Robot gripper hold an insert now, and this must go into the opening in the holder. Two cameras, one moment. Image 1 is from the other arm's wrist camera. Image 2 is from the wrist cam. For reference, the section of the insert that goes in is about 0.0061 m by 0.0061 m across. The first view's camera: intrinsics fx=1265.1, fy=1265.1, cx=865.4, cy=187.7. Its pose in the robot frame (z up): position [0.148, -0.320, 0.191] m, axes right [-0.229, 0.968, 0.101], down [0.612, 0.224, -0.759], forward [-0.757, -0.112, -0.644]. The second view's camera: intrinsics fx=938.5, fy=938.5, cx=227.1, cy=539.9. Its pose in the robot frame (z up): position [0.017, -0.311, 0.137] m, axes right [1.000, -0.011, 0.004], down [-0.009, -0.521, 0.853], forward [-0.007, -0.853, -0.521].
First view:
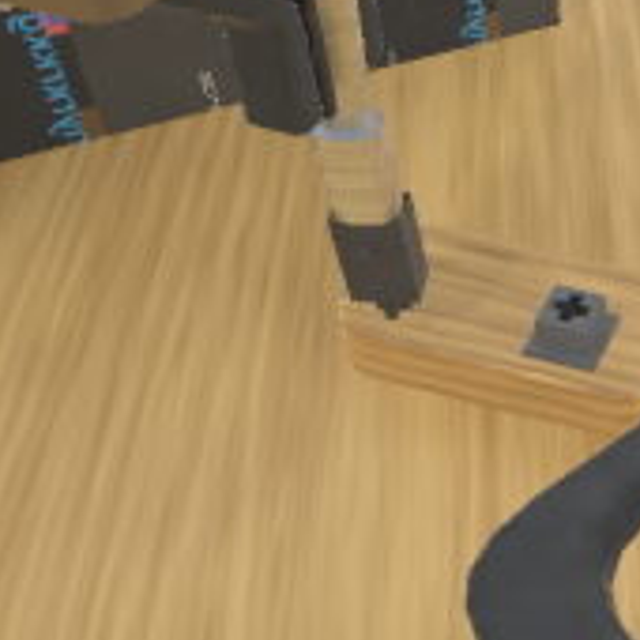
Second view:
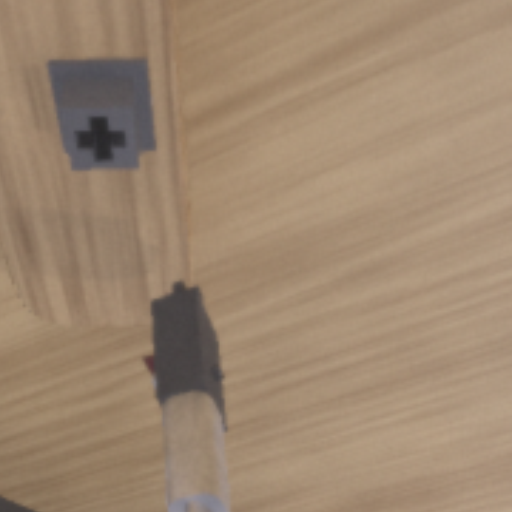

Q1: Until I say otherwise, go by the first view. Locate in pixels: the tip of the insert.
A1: [396, 307]
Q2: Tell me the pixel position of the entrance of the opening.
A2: [570, 307]
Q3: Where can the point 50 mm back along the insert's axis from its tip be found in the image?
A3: [338, 93]
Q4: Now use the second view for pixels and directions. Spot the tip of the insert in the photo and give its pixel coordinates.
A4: [183, 293]
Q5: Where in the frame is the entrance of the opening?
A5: [100, 139]
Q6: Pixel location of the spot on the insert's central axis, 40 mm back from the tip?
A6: [198, 493]
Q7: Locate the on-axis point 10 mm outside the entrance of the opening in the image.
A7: [95, 186]
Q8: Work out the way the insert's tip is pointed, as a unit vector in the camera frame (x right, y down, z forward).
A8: [-0.08, -0.85, 0.52]
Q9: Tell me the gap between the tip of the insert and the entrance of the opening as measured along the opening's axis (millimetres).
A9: 0.4 mm
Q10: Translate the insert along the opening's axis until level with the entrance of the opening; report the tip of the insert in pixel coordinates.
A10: [183, 292]
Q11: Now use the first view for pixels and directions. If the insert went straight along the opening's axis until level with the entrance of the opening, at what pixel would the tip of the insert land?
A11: [396, 308]
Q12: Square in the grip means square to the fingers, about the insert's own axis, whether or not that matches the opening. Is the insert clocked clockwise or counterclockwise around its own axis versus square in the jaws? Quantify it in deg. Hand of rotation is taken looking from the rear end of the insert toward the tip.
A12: counterclockwise, 16°
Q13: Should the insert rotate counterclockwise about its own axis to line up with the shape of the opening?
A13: no
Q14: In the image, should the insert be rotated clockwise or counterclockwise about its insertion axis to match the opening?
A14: clockwise
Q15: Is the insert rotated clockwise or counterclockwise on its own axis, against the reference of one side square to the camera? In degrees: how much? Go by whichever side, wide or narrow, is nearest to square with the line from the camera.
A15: Can't tell exactly from this view: somewhere between 46° clockwise and 9° clockwise. I'd look again from closer, or from another side.
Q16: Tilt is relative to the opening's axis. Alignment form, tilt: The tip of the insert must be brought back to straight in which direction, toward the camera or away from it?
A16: The tip must be brought back 4° toward the camera.
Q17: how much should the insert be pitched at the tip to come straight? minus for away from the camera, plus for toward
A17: +4°
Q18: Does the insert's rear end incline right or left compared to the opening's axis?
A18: left
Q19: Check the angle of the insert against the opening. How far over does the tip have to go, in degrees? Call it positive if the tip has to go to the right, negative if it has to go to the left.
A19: -2°
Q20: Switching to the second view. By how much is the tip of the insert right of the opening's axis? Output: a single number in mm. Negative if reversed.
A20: 13.8
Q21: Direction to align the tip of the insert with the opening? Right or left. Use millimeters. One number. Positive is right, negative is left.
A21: -13.8
